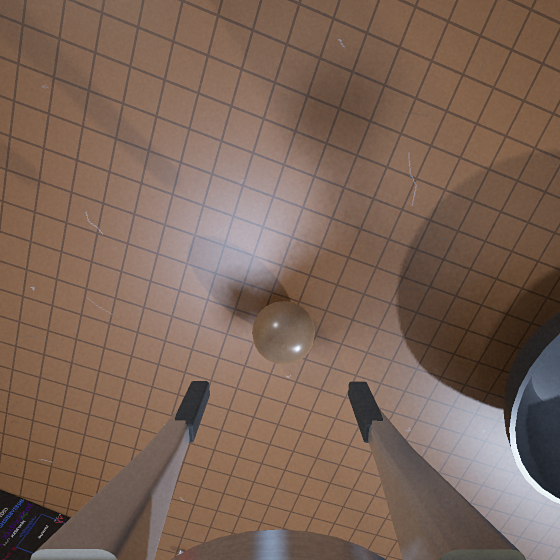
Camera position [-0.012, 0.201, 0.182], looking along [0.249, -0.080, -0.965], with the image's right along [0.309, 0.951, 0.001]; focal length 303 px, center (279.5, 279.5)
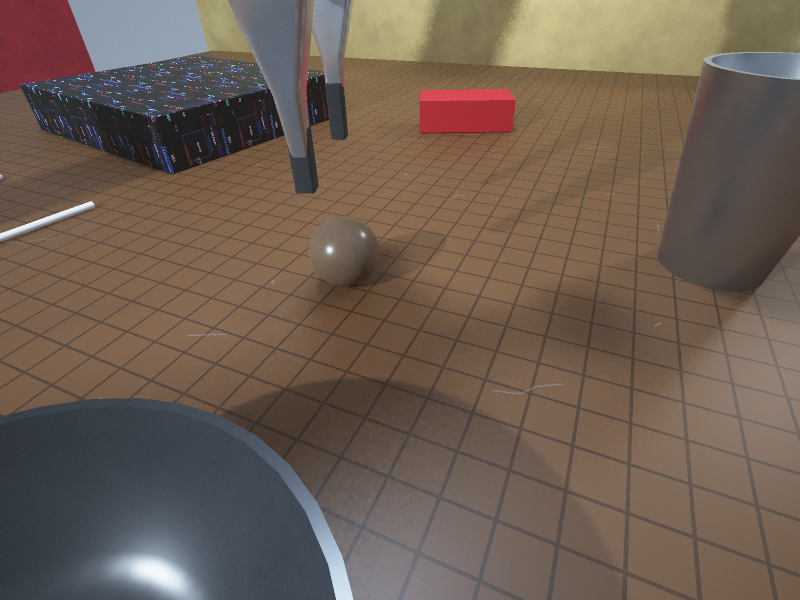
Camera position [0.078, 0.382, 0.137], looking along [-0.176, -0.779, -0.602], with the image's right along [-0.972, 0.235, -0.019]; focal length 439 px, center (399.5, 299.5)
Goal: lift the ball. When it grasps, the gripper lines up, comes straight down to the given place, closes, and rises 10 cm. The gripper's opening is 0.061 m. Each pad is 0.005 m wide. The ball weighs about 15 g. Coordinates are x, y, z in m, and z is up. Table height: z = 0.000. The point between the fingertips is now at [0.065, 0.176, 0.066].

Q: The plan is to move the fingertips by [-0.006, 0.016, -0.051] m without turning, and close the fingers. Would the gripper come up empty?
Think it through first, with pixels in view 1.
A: Open fingertips: [250, 321] and [352, 321]
Their height above the table: 0.015 m
Way in: clear.
The fingers overlap it by 0.022 m from their tips.
Width at the pads: 0.035 m
Once gripped, the pads press on it about 10° from head-on.
Weight: about 15 g
Center of mass: [283, 332], 0.005 m horizontally from the middle of where it's gripped
The pads can hold that.
Answer: No

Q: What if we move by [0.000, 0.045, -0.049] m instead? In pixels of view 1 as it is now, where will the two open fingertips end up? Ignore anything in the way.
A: [300, 317] and [404, 317]

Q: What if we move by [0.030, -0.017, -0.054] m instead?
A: [220, 382] and [315, 382]

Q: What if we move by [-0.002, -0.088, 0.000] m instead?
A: [30, 435] and [162, 436]
